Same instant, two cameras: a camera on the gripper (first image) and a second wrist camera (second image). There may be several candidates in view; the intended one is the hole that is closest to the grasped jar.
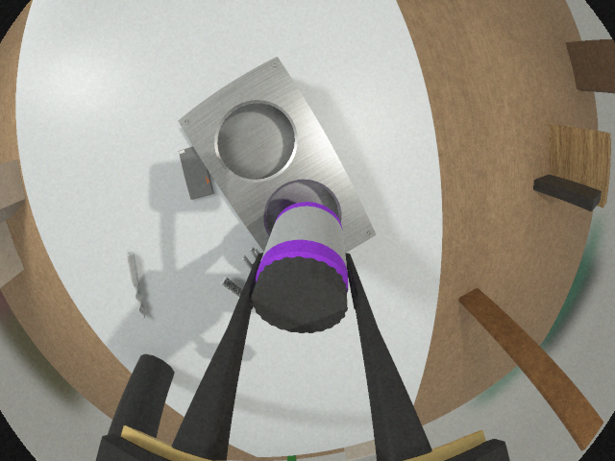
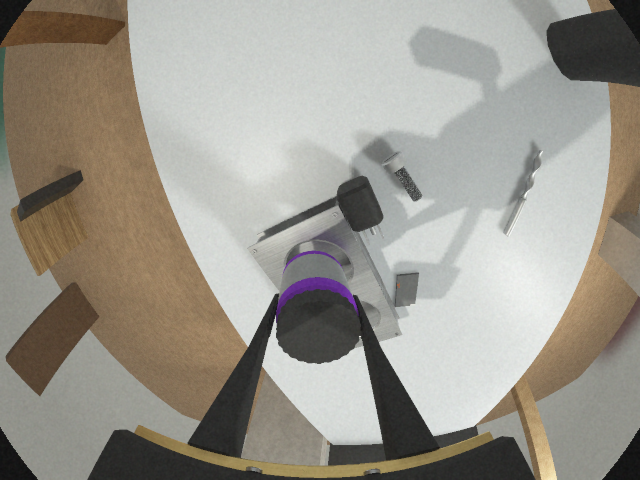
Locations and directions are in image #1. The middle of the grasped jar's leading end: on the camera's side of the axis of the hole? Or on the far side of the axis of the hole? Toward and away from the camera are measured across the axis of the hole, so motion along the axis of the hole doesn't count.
far side
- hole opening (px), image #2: (318, 270)
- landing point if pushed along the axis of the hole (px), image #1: (305, 224)
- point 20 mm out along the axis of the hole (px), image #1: (305, 227)
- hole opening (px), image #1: (303, 218)
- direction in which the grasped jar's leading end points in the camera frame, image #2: [-0.07, -0.29, 0.95]
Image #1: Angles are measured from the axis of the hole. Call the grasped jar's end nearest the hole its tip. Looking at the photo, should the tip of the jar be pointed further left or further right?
It should be pointed further left.
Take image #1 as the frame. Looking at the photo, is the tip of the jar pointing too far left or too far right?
It's pointing too far right.
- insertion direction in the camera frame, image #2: [0.11, -0.47, 0.88]
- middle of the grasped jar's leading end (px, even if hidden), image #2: (313, 278)
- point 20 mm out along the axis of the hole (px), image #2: (315, 285)
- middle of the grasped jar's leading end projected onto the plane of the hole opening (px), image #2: (315, 266)
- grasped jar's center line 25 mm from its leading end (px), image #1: (305, 252)
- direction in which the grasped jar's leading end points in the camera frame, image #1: [0.07, -0.52, 0.85]
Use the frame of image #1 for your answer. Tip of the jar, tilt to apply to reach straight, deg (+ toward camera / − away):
-9°
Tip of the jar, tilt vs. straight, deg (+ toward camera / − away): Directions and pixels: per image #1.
9°
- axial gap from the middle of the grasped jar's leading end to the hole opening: 17 mm
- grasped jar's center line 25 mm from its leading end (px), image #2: (314, 294)
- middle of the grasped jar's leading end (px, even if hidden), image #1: (308, 231)
